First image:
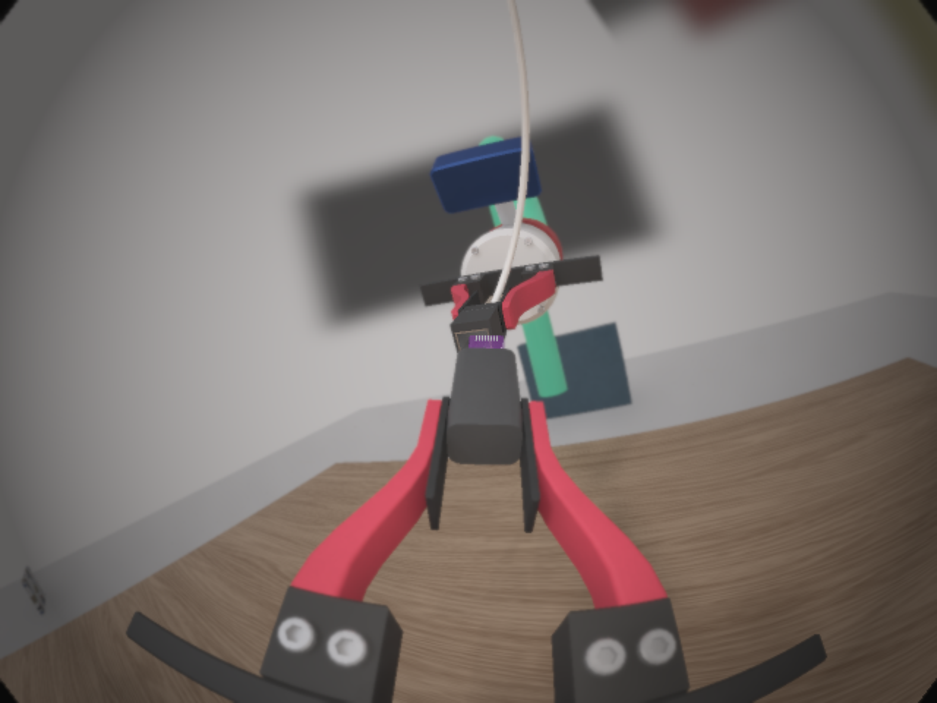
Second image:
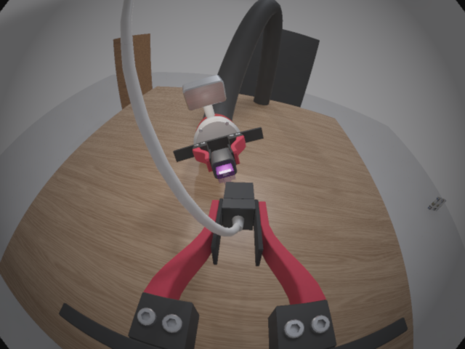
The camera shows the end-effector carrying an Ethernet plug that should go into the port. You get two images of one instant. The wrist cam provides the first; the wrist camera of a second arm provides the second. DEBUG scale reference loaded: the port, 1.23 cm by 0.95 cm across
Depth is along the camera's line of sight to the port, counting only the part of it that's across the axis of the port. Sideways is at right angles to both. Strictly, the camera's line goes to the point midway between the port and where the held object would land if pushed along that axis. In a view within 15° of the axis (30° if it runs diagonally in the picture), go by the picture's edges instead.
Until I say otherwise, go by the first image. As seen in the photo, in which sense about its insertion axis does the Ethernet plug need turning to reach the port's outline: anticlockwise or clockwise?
anticlockwise

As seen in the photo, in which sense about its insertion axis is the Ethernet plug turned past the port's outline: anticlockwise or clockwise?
clockwise

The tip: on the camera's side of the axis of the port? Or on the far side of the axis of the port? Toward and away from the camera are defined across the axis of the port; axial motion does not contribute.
Camera's side

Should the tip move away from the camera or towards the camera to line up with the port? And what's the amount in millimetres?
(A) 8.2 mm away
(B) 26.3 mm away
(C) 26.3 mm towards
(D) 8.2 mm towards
A

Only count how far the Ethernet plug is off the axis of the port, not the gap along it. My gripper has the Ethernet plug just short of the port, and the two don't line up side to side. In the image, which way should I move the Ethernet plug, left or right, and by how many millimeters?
Left, 4.7 mm

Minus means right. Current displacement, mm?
-4.7 mm

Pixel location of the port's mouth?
[473, 340]

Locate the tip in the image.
[486, 343]

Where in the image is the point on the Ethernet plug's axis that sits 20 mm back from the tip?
[485, 375]

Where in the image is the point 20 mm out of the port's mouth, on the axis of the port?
[459, 363]

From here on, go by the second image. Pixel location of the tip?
[226, 177]

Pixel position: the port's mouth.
[239, 192]

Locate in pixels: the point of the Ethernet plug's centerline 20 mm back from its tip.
[224, 167]

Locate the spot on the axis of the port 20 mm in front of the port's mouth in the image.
[239, 176]

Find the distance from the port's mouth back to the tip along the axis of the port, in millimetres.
12.9

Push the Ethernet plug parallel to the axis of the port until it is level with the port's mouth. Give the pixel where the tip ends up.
[224, 187]

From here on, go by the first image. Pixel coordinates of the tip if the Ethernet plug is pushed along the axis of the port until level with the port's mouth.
[493, 330]

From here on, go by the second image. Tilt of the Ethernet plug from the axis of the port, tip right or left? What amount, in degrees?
10° right
